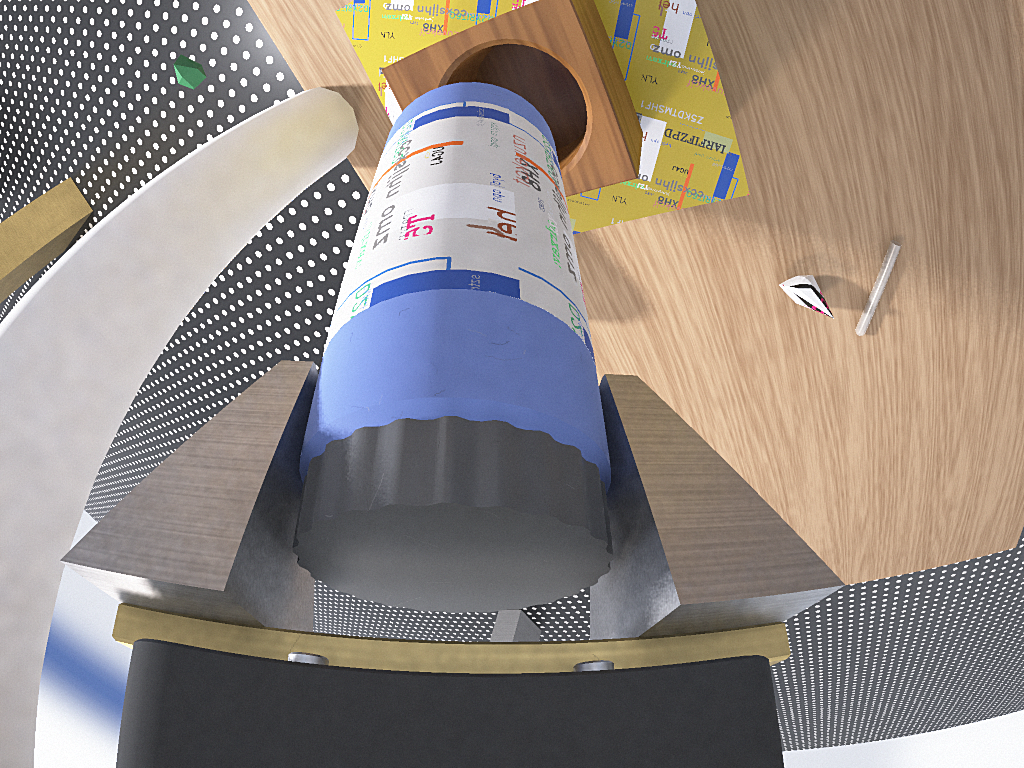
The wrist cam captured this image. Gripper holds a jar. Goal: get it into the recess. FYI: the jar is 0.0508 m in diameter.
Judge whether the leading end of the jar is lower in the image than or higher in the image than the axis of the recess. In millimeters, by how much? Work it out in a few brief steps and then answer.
Leading end at (470, 157), recess at (510, 117)
Gap along the axis ≈ 34.0 mm
Pushed straight in, it lands at (499, 128)
Its miss has a component of 11.8 px down in the image
Scale that way ≈ 2.66 px/mm
Offset = 11.8 / 2.66 = 4.4 mm
Final answer: 4.4 mm lower
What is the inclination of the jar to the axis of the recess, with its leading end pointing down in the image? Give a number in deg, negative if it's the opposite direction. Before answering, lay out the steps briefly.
Leading end at (470, 157)
50 mm back along its center line: (464, 258)
If it were straight, that would be at (405, 226)
The difference has a component of 32.2 px down in the image
At about 3.86 px/mm, that's 32.2 / 3.86 = 8.3 mm
Its tail end leans asin(8.3 / 50) = 10° that way, so its leading end points up in the image
Final answer: -10
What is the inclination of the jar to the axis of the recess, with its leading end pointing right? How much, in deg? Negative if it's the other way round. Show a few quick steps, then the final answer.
Leading end at (470, 157)
50 mm back along its center line: (464, 258)
If it were straight, that would be at (405, 226)
The difference has a component of 53.3 px right
At about 4.11 px/mm, that's 53.3 / 4.11 = 13.0 mm
Its tail end leans asin(13.0 / 50) = 15° that way, so its leading end points left
Final answer: -15
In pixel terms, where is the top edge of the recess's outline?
(511, 44)
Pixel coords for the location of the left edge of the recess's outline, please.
(439, 114)
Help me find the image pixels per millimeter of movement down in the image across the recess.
2.7
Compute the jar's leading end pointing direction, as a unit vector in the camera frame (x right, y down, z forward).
[-0.02, -0.79, 0.62]
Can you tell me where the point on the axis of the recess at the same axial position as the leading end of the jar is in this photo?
(483, 144)
